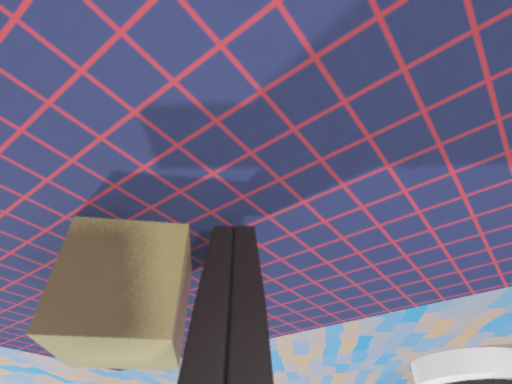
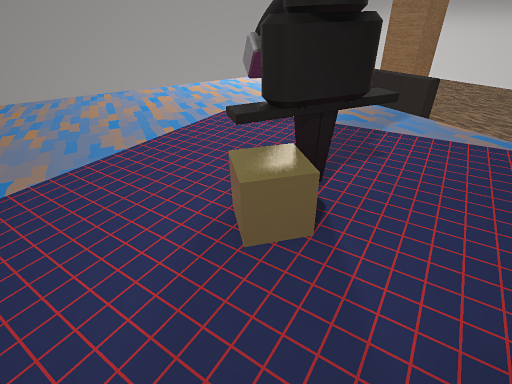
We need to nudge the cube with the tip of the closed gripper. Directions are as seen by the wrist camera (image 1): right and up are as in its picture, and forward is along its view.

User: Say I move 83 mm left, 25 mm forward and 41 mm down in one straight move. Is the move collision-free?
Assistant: No
